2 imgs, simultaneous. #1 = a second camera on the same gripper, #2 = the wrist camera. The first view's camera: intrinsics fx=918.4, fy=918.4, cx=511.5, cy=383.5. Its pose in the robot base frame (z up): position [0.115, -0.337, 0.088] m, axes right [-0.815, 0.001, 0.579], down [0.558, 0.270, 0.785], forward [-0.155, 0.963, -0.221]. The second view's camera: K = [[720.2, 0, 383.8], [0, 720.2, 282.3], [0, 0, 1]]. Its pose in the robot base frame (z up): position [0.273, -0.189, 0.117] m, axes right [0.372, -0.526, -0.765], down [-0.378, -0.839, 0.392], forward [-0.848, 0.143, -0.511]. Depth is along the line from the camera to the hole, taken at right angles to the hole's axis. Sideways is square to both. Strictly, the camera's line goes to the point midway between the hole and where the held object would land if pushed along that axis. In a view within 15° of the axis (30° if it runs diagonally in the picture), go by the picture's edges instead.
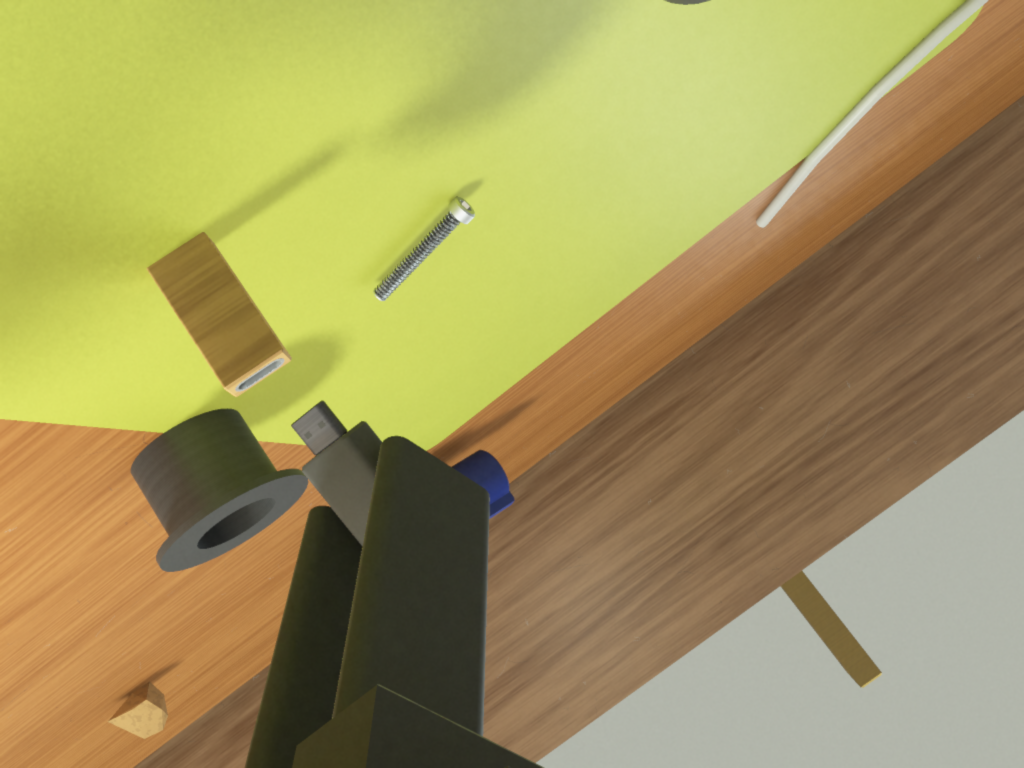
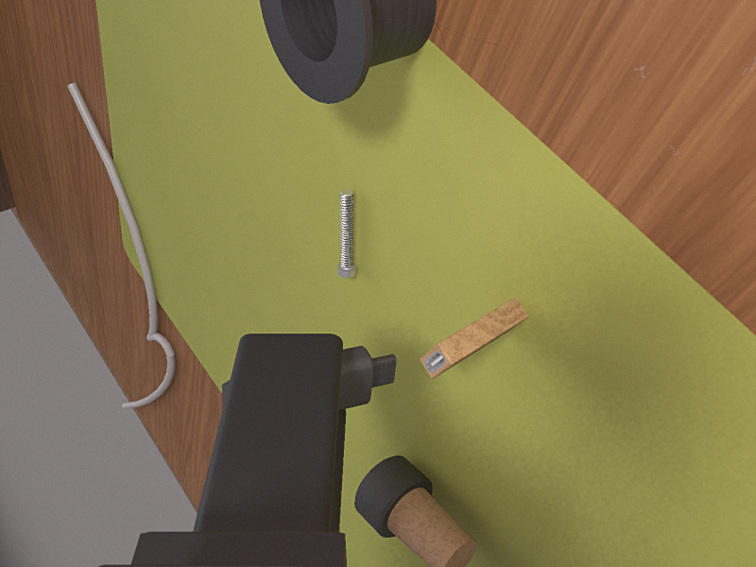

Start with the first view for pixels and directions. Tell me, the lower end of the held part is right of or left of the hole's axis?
Right
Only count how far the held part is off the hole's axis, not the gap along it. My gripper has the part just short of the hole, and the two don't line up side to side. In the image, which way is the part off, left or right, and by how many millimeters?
Right, 3 mm
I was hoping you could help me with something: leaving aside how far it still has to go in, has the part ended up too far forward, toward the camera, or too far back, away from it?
back
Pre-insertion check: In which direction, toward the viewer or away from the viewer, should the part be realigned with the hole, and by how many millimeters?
Toward the viewer, 4 mm
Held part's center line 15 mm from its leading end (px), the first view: (360, 479)
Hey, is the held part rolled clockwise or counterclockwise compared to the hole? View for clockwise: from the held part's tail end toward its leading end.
Counterclockwise
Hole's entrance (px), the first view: (259, 374)
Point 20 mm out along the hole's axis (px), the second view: (369, 402)
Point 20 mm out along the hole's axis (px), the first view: (322, 469)
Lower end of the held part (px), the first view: (306, 412)
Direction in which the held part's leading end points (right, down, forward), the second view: [0.91, -0.15, 0.38]
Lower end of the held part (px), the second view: (393, 368)
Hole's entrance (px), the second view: (434, 362)
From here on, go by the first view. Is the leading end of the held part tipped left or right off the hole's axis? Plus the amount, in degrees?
Left, 5°
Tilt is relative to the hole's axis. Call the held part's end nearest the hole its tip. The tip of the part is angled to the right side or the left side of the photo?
It is angled to the left side.
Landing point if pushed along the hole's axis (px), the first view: (279, 372)
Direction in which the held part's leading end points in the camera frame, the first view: [-0.61, -0.79, -0.08]
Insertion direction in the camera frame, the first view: [-0.58, -0.78, 0.22]
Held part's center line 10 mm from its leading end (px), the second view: (354, 377)
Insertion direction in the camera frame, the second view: [0.76, -0.39, 0.51]
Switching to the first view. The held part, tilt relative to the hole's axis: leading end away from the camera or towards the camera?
Towards
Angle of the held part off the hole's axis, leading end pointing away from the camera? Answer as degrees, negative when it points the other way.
-17
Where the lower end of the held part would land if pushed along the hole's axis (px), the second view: (421, 351)
